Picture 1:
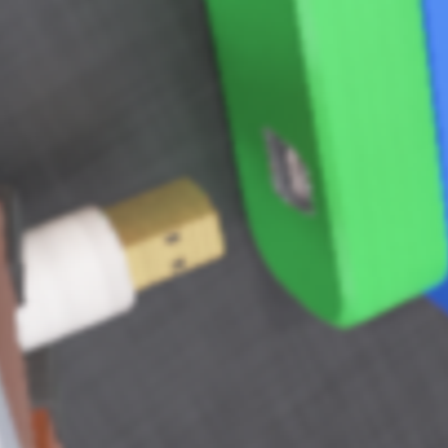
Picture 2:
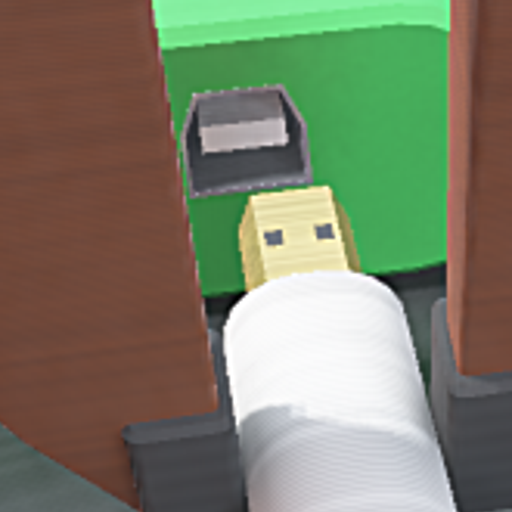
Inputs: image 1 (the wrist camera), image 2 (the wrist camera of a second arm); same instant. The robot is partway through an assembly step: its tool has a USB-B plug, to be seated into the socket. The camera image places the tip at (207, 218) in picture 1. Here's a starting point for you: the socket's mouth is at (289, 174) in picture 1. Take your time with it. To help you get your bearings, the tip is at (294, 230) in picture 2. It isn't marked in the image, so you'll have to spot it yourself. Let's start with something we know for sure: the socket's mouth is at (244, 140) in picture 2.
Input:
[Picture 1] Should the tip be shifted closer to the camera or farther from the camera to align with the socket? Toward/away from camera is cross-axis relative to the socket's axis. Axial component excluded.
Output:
Closer
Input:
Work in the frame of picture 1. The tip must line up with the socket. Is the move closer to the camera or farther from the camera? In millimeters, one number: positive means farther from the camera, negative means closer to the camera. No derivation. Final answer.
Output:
-3.0
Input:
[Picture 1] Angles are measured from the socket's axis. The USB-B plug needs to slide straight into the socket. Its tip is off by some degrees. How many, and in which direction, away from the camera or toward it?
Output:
3 degrees, toward the camera.
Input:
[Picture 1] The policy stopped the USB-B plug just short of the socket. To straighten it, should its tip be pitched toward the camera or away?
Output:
Its tip should be pitched away from the camera.
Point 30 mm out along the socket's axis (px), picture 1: (57, 277)
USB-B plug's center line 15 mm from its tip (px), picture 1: (88, 265)
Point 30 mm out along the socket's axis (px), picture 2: (288, 368)
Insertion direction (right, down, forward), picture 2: [-0.24, -0.62, 0.74]
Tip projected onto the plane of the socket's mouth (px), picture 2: (279, 159)
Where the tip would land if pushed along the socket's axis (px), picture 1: (283, 184)
